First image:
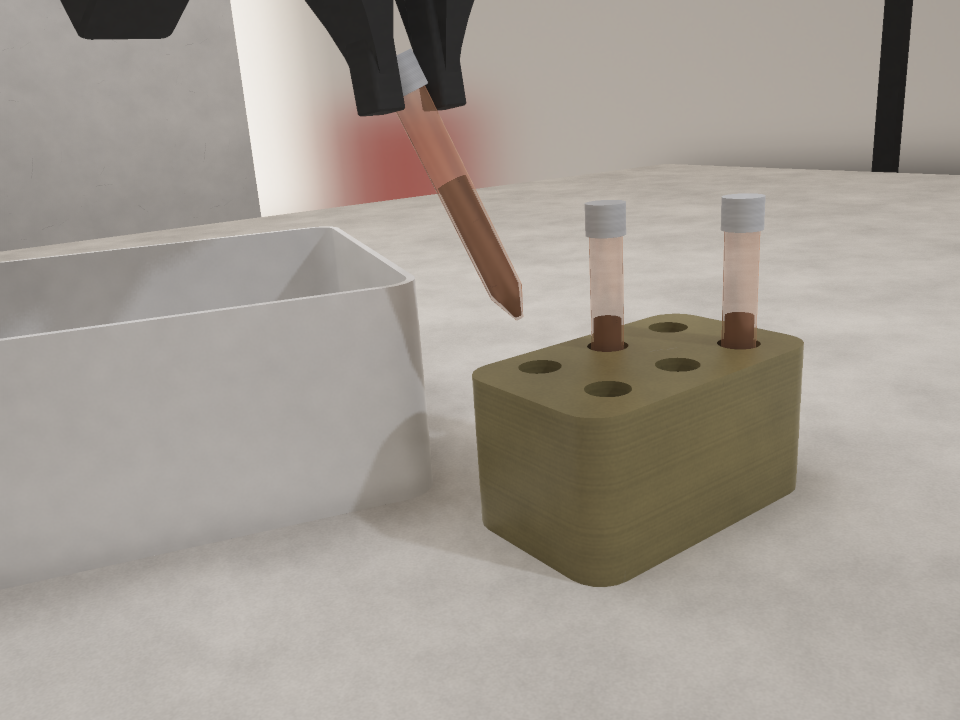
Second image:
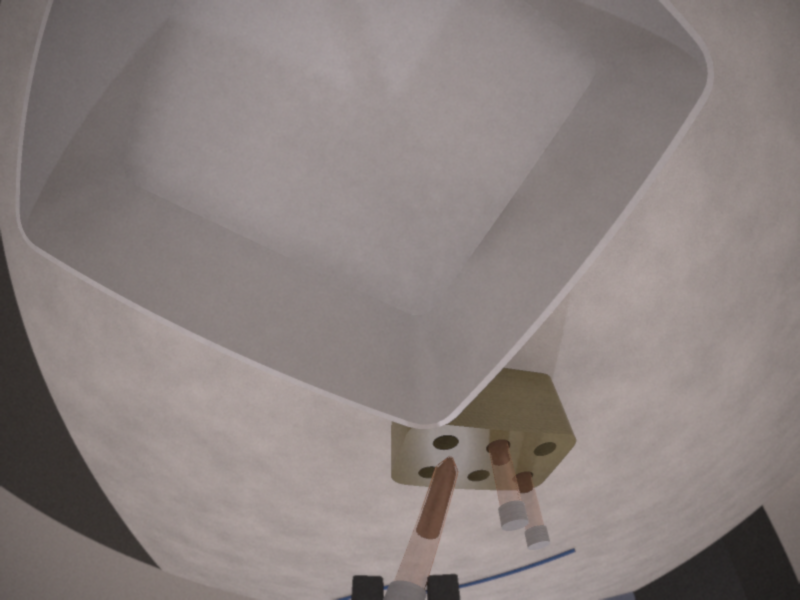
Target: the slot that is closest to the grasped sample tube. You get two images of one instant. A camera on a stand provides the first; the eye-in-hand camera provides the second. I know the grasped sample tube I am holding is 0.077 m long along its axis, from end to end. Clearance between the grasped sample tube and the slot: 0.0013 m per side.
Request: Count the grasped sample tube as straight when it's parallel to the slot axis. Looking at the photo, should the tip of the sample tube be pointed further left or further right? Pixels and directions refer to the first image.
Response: It should be pointed further left.
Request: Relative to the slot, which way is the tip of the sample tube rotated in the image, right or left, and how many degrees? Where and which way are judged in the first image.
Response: Right, 22.2 degrees
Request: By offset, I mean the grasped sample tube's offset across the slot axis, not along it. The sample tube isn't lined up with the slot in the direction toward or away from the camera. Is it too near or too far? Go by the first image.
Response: Too far
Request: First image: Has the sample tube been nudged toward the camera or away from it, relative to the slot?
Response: Away from it
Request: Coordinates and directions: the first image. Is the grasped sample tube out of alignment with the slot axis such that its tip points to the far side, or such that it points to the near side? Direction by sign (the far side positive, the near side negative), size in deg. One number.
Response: 4.8
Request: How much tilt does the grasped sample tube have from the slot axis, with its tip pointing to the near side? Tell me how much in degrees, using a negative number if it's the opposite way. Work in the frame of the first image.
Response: -4.8
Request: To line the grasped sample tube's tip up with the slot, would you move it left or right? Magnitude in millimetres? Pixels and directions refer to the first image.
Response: right, 5.1 mm
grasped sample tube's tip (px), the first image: (519, 318)
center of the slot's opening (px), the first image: (539, 366)
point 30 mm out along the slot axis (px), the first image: (535, 261)
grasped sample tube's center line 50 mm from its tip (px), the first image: (438, 155)
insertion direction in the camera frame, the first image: [0.06, 0.95, 0.30]
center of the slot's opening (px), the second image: (445, 442)
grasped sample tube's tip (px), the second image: (450, 457)
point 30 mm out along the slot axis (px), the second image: (452, 498)
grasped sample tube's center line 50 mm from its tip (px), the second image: (422, 548)
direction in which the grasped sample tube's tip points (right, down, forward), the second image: [0.27, -0.29, 0.92]
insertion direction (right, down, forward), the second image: [-0.02, -0.54, 0.84]
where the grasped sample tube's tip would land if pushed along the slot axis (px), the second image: (447, 433)
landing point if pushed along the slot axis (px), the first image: (521, 362)
